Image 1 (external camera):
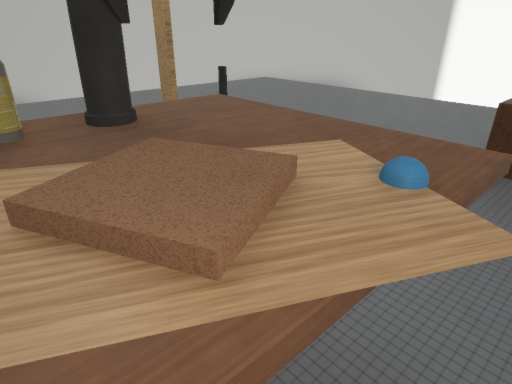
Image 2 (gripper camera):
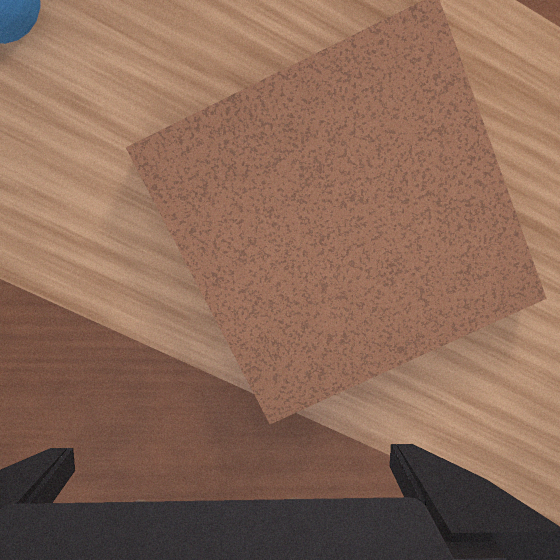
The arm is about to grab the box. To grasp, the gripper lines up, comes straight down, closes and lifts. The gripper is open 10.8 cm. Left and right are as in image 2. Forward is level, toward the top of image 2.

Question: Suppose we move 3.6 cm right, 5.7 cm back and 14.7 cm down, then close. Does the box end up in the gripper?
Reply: No

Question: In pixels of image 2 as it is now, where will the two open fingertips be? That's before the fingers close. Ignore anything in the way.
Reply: (224, 407) and (375, 405)
